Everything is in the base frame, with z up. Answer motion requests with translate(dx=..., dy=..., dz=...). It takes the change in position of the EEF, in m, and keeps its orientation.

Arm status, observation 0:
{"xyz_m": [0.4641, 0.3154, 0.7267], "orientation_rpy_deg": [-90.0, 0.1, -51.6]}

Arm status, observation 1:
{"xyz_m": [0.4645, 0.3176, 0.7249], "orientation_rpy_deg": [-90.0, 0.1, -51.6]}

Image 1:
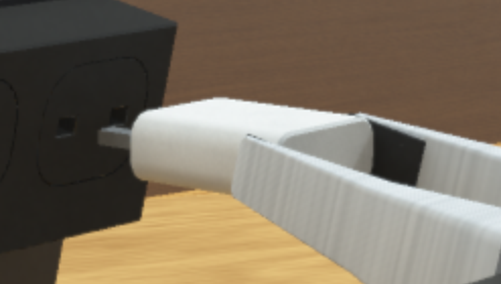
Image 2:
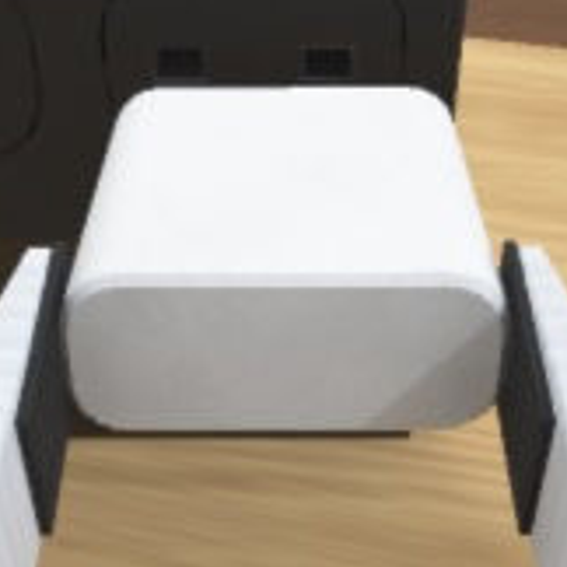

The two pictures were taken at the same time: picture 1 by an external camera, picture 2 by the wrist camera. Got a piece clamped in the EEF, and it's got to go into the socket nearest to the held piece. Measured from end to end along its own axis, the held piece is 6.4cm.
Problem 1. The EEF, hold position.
translate(dx=0.0000, dy=0.0000, dz=0.0000)
